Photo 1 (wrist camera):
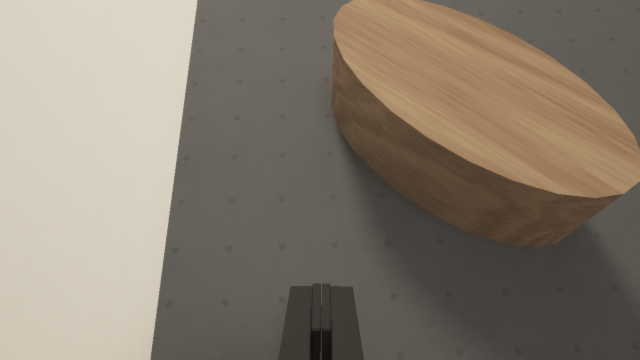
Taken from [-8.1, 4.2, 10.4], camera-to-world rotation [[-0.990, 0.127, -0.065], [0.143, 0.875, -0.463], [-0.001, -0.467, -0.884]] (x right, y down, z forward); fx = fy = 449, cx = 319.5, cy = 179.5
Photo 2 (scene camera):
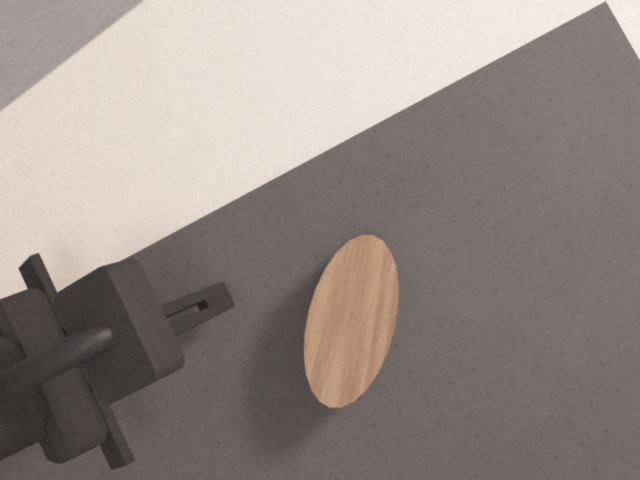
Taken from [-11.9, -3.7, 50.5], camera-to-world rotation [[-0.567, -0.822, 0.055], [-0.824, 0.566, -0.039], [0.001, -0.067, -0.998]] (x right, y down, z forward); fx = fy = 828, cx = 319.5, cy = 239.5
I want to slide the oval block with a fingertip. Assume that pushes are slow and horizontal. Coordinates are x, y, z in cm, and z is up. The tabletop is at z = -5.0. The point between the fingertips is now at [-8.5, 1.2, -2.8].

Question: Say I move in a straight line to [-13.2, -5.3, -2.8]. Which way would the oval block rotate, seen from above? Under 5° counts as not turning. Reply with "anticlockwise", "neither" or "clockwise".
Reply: clockwise
